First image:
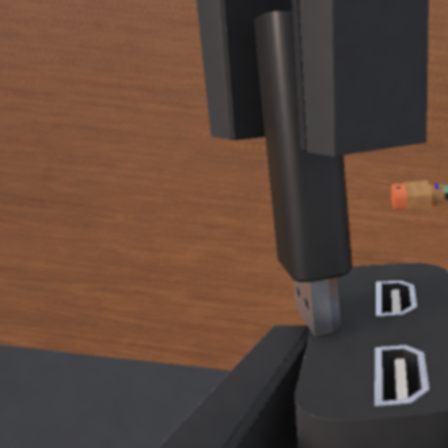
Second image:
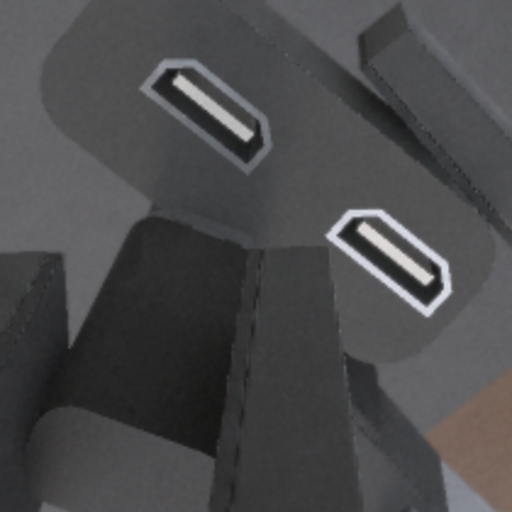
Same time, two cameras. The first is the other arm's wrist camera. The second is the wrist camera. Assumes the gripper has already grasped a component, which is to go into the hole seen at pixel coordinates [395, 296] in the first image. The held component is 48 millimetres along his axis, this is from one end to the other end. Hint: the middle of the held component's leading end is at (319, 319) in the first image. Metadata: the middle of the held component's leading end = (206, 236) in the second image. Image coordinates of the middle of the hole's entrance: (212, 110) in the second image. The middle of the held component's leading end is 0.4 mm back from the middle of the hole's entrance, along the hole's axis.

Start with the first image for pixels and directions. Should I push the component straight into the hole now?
No. Twist the component 18° clockwise, as seen from its rear end. Shift the component 13 mm right and 9 mm to the far side. Then push it straight in.
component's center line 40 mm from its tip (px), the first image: (296, 68)
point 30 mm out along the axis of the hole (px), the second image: (183, 204)
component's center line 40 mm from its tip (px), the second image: (142, 424)
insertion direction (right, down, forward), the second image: [-0.03, -0.20, 0.98]
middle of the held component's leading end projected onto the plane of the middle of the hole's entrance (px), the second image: (206, 234)
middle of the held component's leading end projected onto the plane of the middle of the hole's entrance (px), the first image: (319, 322)
